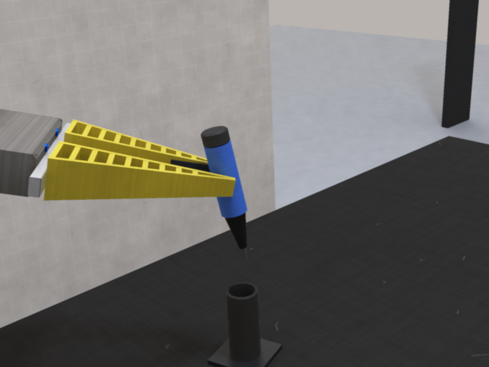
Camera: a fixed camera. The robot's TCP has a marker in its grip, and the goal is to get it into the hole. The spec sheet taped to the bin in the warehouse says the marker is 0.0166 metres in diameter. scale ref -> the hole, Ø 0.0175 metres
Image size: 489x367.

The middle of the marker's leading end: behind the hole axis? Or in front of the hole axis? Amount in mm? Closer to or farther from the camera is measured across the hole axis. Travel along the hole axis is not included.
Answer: 1.3 mm in front
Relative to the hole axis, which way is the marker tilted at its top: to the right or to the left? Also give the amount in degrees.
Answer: 10° left
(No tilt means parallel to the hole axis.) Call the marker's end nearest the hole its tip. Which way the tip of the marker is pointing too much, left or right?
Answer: It points too much to the right.
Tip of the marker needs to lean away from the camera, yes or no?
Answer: Yes
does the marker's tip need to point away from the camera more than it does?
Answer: yes
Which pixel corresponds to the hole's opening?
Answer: (241, 290)
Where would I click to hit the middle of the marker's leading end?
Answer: (245, 258)
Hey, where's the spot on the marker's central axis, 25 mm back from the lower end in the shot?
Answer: (237, 223)
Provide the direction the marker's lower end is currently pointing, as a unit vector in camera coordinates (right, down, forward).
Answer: [0.22, 0.92, 0.33]
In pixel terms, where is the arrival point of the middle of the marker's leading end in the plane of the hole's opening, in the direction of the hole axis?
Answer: (247, 290)
